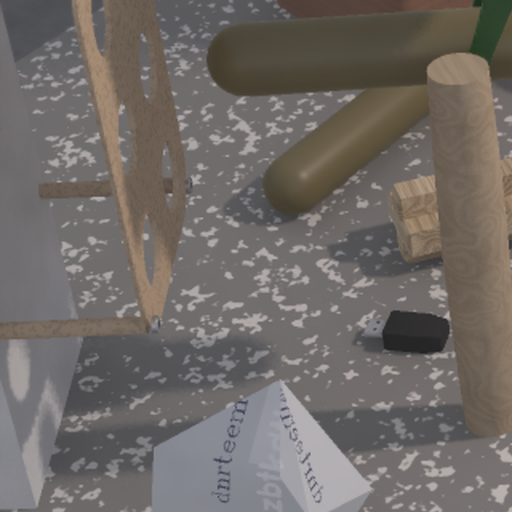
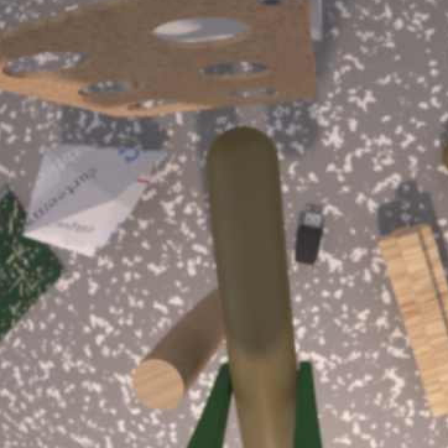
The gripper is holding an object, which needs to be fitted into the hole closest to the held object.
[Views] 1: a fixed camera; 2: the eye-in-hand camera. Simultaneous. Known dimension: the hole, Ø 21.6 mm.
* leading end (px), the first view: (207,62)
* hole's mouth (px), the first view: (148,66)
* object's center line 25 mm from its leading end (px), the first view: (294,56)
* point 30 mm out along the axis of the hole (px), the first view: (252,61)
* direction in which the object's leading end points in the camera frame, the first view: [-1.00, 0.08, -0.06]
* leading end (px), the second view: (239,127)
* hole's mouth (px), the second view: (234,71)
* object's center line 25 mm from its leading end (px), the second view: (246,211)
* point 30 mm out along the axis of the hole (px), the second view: (236,171)
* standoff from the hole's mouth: 17 mm
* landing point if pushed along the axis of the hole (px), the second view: (238,71)
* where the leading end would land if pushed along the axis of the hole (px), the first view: (148,64)

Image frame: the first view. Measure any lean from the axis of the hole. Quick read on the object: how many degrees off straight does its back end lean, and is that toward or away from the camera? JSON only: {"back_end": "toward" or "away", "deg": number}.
{"back_end": "away", "deg": 2.4}

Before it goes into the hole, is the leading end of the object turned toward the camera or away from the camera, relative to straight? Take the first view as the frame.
toward

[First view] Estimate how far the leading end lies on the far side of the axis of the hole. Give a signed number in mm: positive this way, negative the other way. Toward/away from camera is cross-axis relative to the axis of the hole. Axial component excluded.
1

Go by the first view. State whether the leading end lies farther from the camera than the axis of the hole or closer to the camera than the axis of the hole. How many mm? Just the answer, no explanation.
1 mm farther
